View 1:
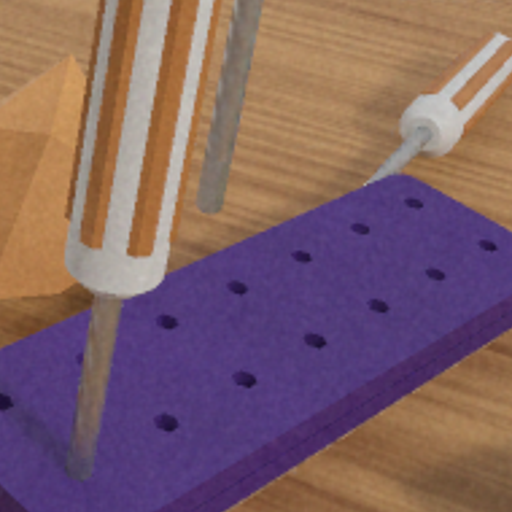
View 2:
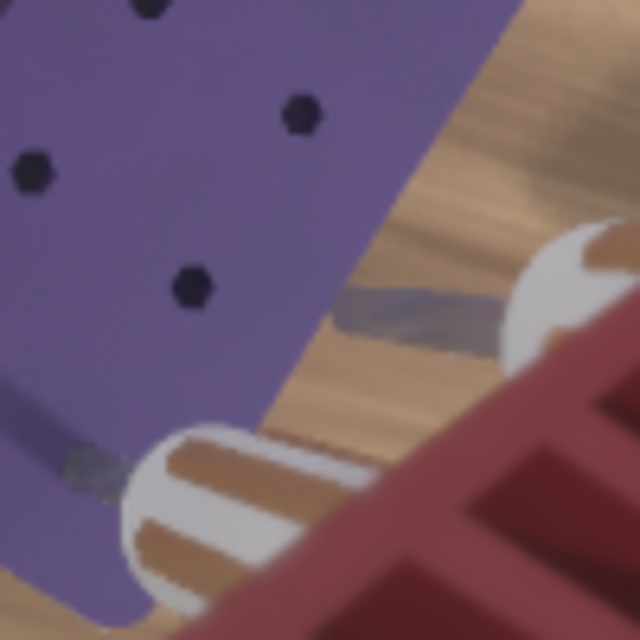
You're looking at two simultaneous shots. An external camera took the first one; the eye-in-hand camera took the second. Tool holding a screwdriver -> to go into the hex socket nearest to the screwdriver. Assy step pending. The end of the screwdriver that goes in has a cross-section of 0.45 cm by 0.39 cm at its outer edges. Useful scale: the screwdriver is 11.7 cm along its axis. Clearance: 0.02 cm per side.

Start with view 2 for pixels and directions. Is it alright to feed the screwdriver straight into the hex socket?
Yes. It's lined up and straight, so push it straight in.
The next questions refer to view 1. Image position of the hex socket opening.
x=166, y=422
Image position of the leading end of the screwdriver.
x=208, y=208
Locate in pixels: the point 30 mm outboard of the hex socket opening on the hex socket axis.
x=195, y=274
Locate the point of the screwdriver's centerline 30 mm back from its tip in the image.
x=240, y=41
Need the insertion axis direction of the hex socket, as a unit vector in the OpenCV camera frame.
[-0.15, 0.93, 0.34]
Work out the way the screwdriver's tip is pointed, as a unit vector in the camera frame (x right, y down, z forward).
[-0.15, 0.93, 0.33]
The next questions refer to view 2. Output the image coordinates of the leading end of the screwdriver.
x=351, y=309
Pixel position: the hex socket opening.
x=192, y=287
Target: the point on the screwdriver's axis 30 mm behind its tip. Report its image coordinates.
x=509, y=330
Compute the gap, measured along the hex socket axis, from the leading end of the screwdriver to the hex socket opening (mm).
42.7 mm
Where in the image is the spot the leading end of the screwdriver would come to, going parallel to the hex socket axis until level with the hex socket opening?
x=192, y=288
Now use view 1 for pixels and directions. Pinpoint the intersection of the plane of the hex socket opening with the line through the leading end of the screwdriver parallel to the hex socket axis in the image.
x=165, y=422
